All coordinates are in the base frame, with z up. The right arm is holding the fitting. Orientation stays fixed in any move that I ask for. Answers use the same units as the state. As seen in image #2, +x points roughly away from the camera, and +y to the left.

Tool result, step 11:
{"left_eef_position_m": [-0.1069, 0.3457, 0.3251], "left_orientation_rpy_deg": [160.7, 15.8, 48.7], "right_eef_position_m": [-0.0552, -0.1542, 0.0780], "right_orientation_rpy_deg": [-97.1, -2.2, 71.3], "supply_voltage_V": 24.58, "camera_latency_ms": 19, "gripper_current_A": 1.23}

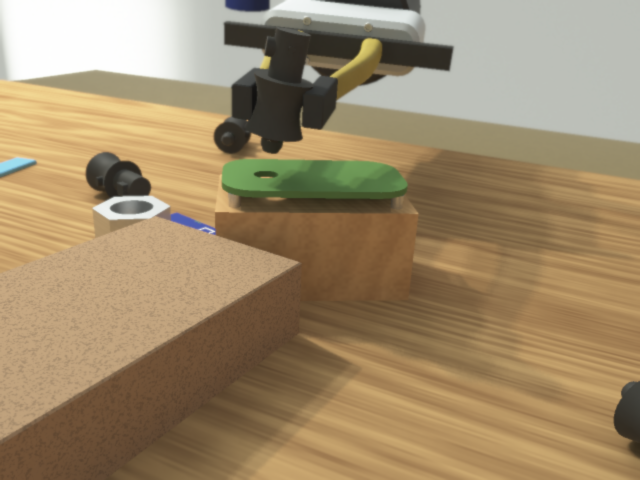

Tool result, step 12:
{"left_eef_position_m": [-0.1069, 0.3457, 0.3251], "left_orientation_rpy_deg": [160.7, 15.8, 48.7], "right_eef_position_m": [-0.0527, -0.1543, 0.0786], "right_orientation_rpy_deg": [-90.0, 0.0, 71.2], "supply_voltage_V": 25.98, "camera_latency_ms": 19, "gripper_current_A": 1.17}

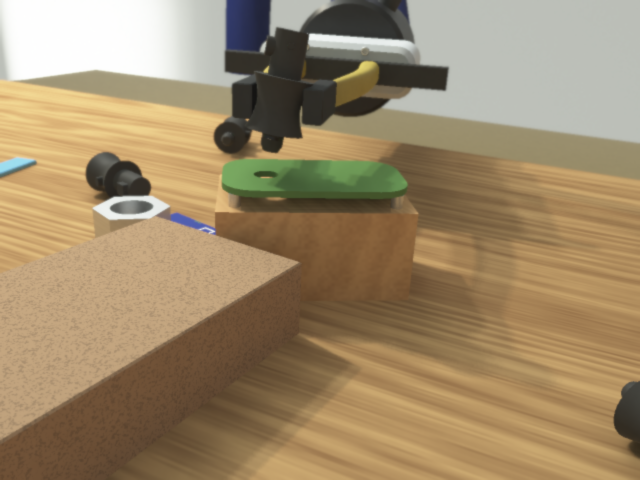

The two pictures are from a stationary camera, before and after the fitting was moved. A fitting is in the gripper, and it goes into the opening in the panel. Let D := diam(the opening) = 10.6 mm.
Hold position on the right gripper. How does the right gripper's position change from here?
[0.0000, 0.0000, 0.0000]
